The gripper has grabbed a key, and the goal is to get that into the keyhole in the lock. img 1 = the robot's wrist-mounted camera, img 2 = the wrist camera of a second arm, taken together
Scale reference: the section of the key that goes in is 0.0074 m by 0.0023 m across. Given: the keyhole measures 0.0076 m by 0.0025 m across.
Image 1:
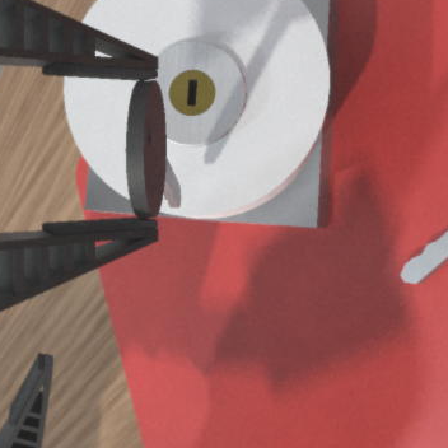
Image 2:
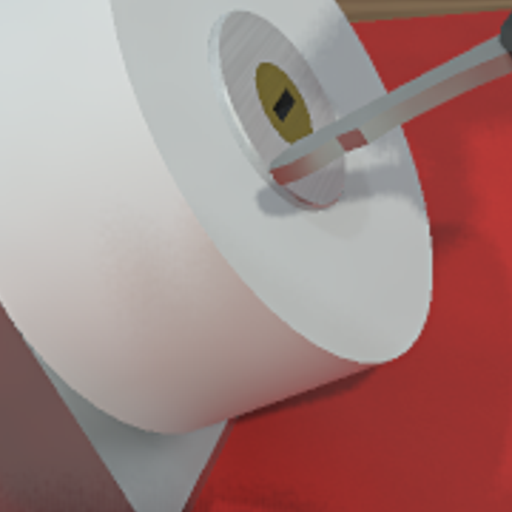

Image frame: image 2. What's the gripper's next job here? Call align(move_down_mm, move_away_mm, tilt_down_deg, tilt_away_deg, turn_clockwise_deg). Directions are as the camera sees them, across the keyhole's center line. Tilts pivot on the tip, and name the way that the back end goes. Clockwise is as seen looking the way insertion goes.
align(-7.5, 30.4, 2, -11, 3)
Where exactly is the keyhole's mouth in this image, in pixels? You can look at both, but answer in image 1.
[192, 92]
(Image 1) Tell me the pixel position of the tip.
[176, 201]
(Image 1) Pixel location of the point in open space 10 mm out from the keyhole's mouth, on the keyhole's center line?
[187, 85]
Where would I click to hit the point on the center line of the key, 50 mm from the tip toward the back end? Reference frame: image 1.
[143, 140]
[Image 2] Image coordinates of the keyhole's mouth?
[284, 105]
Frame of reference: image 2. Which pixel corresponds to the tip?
[274, 174]
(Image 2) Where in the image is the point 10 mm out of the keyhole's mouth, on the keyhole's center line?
[342, 76]
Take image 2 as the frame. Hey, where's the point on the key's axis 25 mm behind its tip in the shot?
[460, 77]
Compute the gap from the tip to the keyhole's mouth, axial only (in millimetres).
9.0 mm
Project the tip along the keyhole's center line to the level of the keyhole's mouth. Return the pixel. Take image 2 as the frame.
[215, 201]
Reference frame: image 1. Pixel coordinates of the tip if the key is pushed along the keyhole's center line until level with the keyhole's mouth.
[181, 203]
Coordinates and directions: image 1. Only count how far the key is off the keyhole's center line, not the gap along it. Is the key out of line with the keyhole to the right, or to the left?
left
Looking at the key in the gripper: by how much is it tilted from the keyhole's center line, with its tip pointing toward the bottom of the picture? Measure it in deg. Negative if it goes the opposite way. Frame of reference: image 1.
11.2
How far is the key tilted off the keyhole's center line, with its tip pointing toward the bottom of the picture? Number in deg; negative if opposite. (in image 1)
11.2
